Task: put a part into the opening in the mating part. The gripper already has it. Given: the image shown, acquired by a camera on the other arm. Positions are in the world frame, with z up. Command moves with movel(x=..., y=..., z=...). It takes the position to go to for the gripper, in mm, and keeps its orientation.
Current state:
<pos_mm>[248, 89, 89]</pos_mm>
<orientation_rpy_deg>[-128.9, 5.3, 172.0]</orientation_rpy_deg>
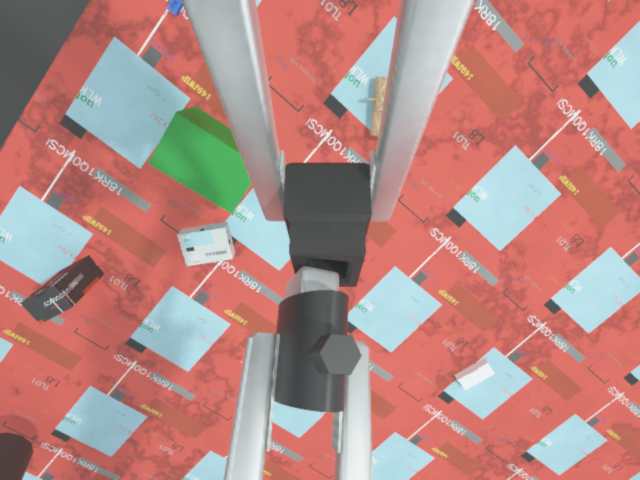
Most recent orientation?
[-128.9, 5.3, 172.0]
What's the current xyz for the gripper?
[248, 89, 89]
